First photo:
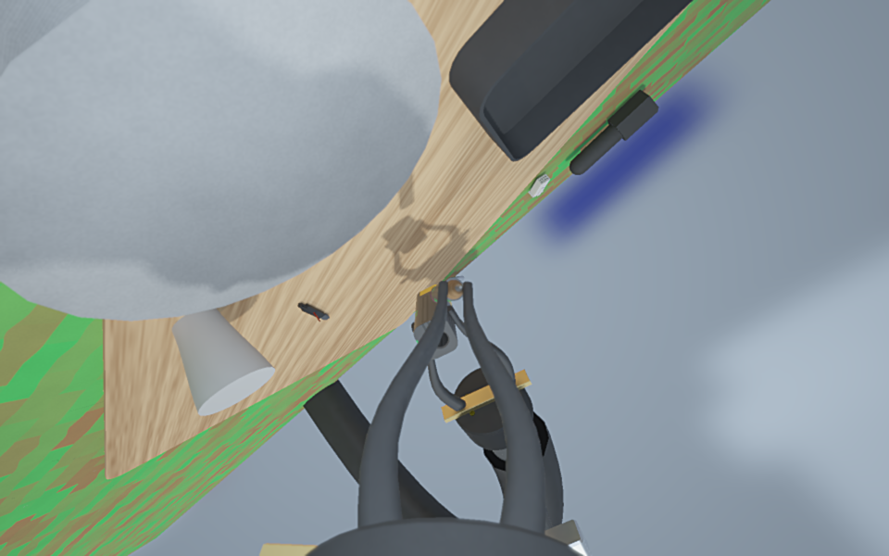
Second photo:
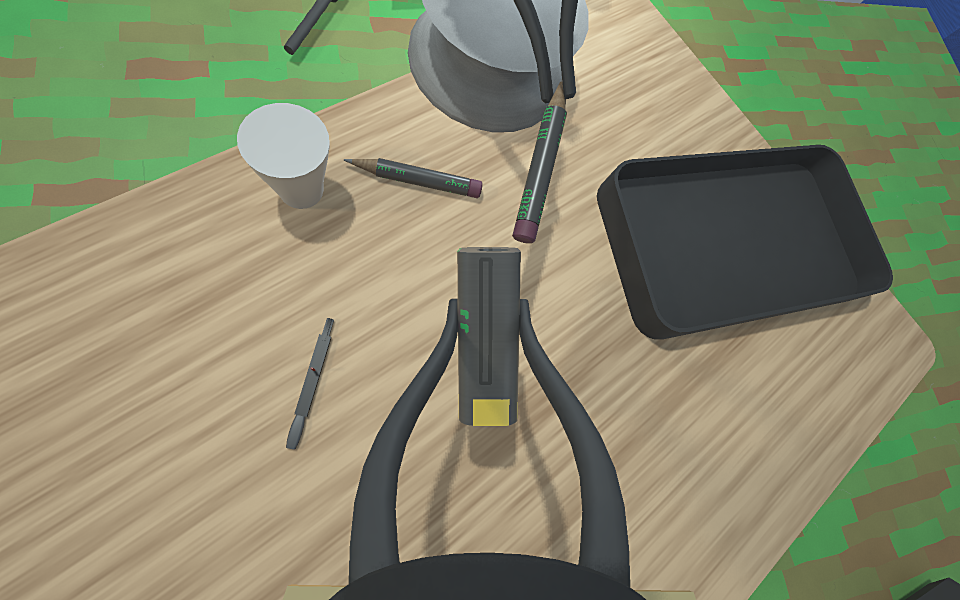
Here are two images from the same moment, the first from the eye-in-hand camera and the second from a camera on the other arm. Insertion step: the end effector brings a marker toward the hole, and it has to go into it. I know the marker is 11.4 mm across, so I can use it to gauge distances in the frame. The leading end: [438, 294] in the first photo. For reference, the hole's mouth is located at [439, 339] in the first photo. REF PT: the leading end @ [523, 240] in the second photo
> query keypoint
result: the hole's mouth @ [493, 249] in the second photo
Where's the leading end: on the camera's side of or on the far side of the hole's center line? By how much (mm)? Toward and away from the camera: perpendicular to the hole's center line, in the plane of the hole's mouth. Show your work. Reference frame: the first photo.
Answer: The first photo: leading end at [438, 294], hole at [439, 339]
The second photo: leading end at [523, 240], hole at [493, 249]
Let g be the gap along the axis, d the offset away from the first photo's camera, and s the offset to the right in the first photo
s ≈ 1.5 mm
In the first photo it looks -29.5 mm out along the axis: 0.43 g + 0.9 d - 0.01 s = -29.5
In the second photo it looks 4.6 mm out along the axis: 1.0 g - 0.08 d - 0.03 s = 4.6
Solving: g = 1.9 mm, d = -33.7 mm
Final answer: Camera's side, 33.7 mm
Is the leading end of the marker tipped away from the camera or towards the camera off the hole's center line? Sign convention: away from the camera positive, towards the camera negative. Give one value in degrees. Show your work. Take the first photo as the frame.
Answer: Leading end at [438, 294]
50 mm back along its center line: [449, 290]
If it were straight, that would be at [440, 325]
The difference has a component of 31.0 px towards the camera
At about 1.74 px/mm, that's 31.0 / 1.74 = 17.8 mm
Its back end leans asin(17.8 / 50) = 21° that way, so its leading end points away from the camera
Final answer: +21
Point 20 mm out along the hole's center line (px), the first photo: [440, 353]
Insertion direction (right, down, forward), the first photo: [-0.04, -0.29, 0.96]
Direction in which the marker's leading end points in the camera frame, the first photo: [-0.13, 0.07, 0.99]
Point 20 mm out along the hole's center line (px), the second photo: [493, 200]
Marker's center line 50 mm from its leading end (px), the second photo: [547, 143]
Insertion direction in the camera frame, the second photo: [0.00, 0.98, 0.19]
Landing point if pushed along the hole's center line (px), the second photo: [523, 244]
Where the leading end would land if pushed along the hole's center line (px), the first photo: [438, 293]
